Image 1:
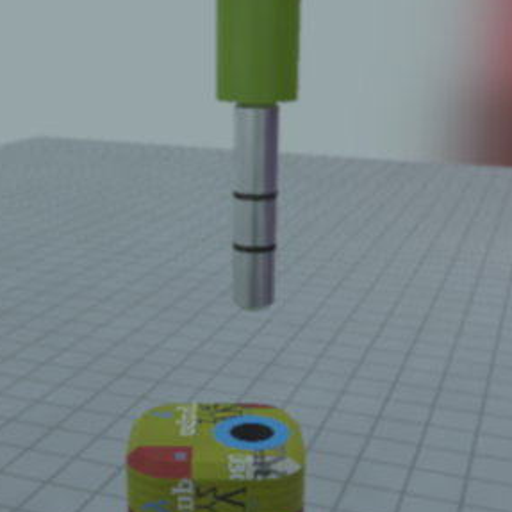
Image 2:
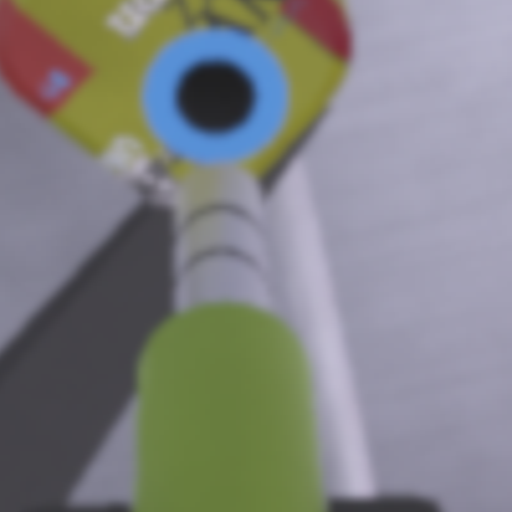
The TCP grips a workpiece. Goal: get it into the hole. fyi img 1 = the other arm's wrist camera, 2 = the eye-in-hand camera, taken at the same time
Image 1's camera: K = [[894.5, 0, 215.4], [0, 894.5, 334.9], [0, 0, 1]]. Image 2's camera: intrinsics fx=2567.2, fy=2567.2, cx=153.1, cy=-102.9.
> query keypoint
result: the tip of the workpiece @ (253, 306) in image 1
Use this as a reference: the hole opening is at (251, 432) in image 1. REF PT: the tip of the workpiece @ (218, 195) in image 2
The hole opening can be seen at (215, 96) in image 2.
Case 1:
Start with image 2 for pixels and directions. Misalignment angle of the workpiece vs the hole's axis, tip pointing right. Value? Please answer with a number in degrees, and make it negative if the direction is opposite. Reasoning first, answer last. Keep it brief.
Tip at (218, 195)
30 mm back along its center line: (225, 379)
If it were straight, that would be at (225, 379)
The difference has a component of 0.0 px left
At about 15.32 px/mm, that's 0.0 / 15.32 = 0.0 mm
Its tail end leans asin(0.0 / 30) = 0° that way
=> 0
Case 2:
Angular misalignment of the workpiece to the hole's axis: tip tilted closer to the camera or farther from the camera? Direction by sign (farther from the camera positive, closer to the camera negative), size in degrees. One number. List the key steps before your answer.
If it were straight, the workpiece would be seen about 23° from end-on
It's seen about 23° from end-on
Its tail end leans 23 - 23 = 0°
=> 0
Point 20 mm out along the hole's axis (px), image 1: (253, 311)
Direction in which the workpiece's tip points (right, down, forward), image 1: [0.00, 0.94, 0.34]
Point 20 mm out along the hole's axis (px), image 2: (218, 191)
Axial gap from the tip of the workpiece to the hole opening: 20.7 mm
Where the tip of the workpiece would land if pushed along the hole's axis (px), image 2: (215, 96)
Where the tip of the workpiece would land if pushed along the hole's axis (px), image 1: (251, 432)
